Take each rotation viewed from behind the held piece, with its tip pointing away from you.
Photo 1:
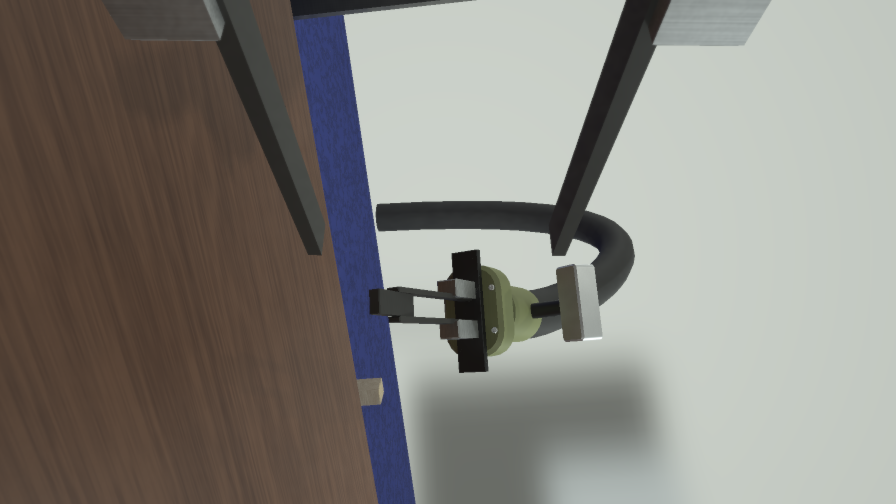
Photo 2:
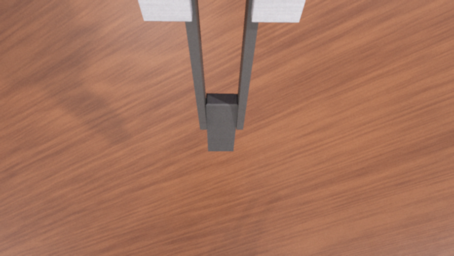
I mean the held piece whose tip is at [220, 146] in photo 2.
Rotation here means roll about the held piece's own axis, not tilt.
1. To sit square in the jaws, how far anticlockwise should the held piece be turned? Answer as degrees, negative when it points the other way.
0
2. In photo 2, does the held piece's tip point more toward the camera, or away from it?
Away
